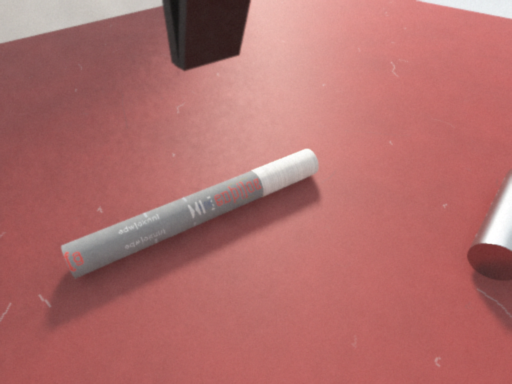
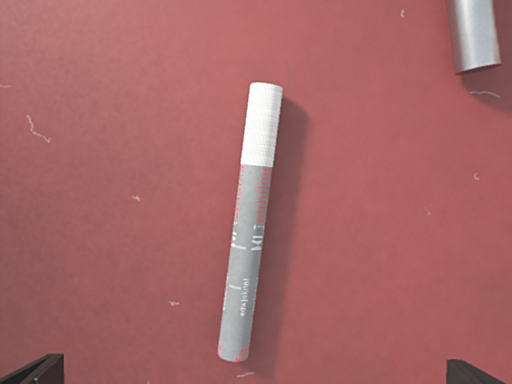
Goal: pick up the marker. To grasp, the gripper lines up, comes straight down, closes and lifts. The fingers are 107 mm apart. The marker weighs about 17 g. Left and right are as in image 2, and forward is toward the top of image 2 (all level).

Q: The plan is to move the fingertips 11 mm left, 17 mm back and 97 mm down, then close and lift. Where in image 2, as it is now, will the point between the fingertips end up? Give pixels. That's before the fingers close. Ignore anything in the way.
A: (234, 317)

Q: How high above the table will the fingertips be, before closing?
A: 14 mm

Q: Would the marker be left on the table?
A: Yes.

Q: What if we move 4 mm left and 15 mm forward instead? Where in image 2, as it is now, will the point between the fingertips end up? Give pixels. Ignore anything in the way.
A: (241, 326)

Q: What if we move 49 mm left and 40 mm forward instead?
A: (78, 234)

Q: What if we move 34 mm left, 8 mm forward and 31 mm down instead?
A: (158, 311)

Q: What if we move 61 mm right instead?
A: (472, 377)
